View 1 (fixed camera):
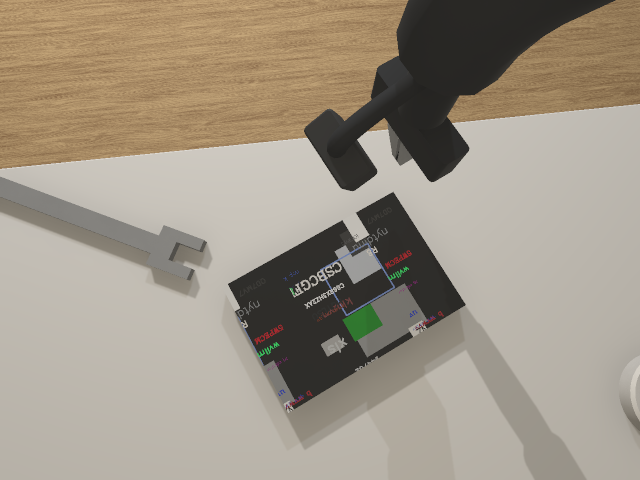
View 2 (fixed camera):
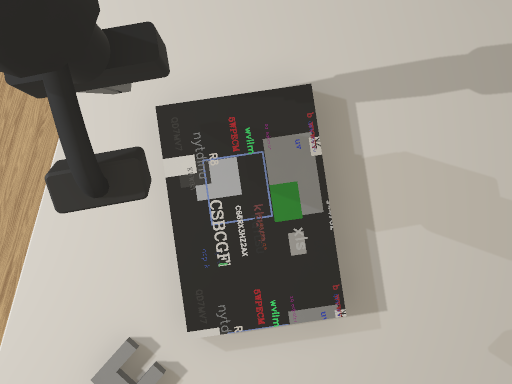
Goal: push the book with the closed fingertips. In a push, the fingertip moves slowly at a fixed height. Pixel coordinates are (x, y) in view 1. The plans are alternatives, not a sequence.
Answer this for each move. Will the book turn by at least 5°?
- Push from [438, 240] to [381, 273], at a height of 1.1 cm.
No.
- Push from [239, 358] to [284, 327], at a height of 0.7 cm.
No.
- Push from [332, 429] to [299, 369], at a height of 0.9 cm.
Yes.
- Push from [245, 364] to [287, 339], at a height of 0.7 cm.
No.
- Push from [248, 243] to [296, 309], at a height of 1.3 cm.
Yes.
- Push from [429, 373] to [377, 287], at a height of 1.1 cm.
Yes.
